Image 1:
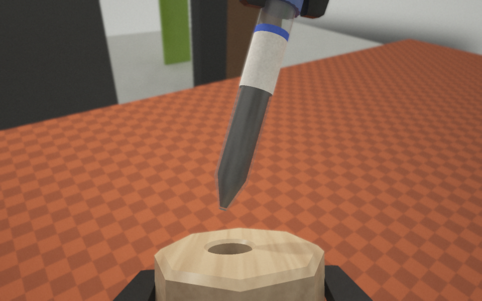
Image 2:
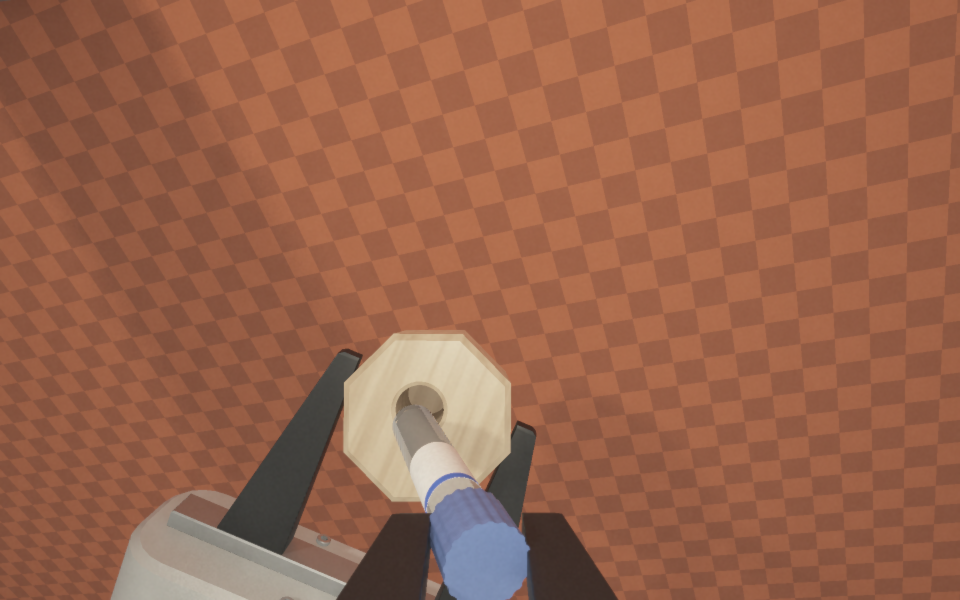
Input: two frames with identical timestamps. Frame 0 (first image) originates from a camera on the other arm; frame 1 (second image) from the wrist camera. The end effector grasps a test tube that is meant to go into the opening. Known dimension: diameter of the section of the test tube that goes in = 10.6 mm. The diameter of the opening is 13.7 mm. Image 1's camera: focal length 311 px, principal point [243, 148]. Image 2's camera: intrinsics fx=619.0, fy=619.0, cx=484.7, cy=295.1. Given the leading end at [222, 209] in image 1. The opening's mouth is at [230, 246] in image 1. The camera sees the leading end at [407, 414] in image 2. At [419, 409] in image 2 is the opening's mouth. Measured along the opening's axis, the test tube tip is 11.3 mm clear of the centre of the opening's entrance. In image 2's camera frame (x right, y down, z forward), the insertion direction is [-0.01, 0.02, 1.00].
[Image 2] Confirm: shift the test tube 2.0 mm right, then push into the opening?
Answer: No. Swing the test tube's tail end 15° left and 7° up in the image, pivoting on its leading end. Then make that move, and push it straight in.
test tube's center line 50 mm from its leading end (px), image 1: [266, 52]
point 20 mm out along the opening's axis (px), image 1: [228, 181]
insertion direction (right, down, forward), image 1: [0.02, 1.00, -0.01]
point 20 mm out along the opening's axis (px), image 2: [411, 422]
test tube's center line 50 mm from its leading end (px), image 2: [448, 491]
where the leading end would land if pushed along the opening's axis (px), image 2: [412, 407]
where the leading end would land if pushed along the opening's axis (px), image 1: [223, 246]
